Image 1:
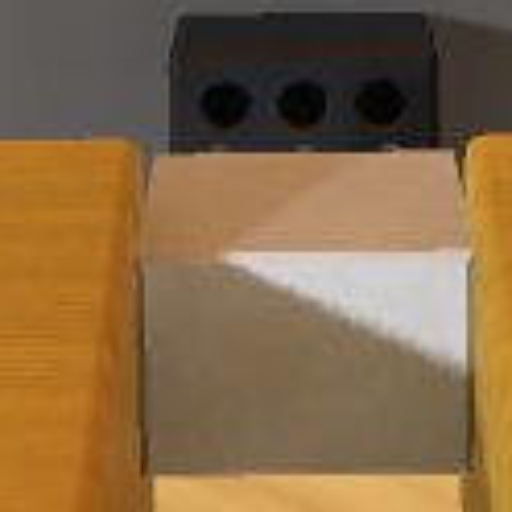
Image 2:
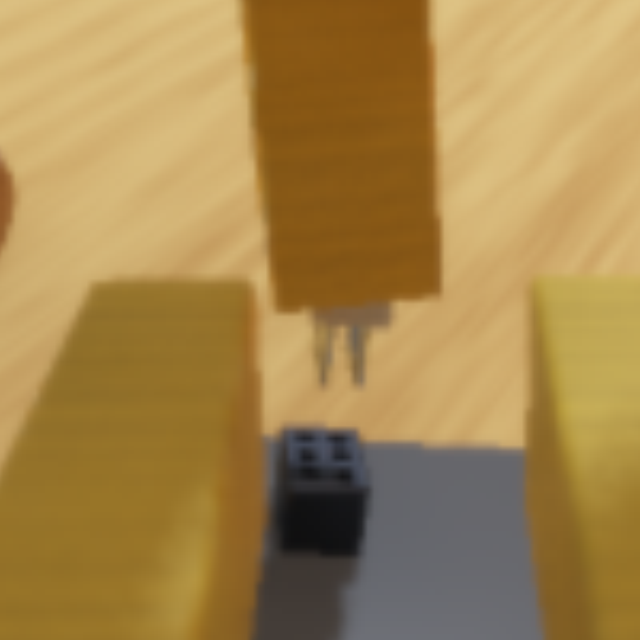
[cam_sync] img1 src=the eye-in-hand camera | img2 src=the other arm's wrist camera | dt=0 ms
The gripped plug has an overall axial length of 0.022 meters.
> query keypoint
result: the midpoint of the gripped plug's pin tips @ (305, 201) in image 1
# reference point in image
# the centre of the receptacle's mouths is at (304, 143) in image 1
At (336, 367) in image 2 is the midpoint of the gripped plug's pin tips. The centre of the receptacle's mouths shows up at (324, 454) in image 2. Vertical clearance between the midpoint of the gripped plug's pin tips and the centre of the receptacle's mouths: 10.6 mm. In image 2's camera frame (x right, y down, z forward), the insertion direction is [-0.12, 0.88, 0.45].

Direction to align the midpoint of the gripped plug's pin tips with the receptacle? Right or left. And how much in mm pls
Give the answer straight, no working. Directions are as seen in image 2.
0.1 mm left

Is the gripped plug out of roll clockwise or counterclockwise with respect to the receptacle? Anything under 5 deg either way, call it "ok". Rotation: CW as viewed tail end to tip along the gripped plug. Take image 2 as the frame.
ok
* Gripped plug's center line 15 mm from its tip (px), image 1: (305, 305)
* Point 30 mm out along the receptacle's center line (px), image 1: (306, 346)
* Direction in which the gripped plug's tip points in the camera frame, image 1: [0.00, -0.26, 0.97]
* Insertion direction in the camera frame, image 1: [0.00, -0.26, 0.97]
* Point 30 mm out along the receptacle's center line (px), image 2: (356, 194)
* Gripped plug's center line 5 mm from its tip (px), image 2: (342, 324)
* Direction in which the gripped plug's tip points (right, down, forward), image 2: [-0.12, 0.88, 0.45]
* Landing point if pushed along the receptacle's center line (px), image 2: (325, 454)
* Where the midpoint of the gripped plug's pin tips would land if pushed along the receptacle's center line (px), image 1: (304, 141)
